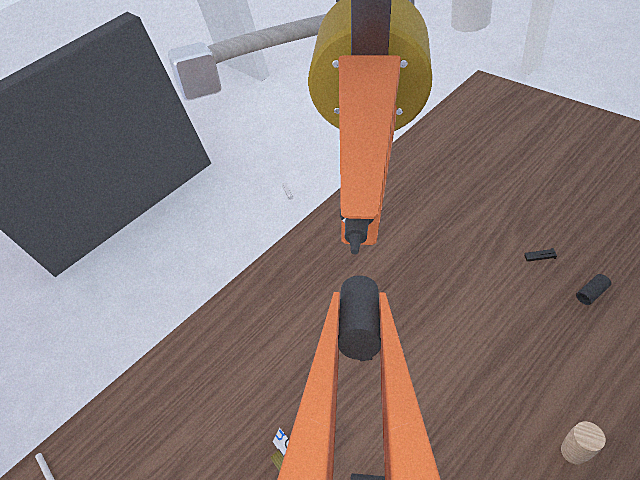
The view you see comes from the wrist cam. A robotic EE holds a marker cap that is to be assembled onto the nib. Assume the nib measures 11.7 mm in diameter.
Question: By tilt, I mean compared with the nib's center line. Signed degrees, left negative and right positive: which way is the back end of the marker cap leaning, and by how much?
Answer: +2°
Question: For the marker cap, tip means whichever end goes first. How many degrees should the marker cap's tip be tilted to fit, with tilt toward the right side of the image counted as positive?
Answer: 2°
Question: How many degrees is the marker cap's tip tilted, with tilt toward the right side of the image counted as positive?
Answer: -2°
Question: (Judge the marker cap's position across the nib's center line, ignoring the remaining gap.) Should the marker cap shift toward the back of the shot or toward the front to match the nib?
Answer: Toward the back
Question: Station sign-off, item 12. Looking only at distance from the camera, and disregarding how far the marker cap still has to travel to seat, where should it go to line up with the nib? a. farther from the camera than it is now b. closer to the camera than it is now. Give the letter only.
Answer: a
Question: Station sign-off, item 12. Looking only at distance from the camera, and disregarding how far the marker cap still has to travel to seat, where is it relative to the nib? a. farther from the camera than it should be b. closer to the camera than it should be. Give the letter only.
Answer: b
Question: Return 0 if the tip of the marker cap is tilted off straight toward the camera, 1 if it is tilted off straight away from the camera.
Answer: 1
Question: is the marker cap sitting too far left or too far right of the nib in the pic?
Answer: too far right
